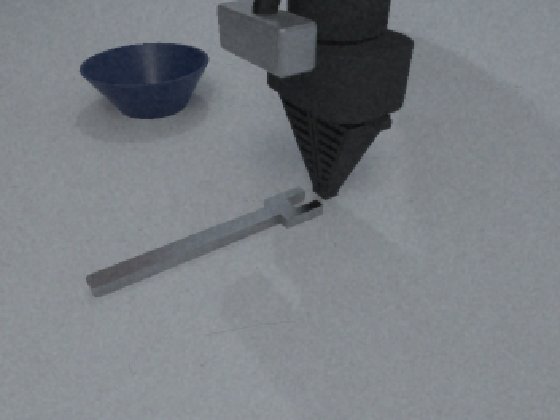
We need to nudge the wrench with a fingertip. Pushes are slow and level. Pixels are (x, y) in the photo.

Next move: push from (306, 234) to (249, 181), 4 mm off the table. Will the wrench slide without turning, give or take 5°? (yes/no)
no
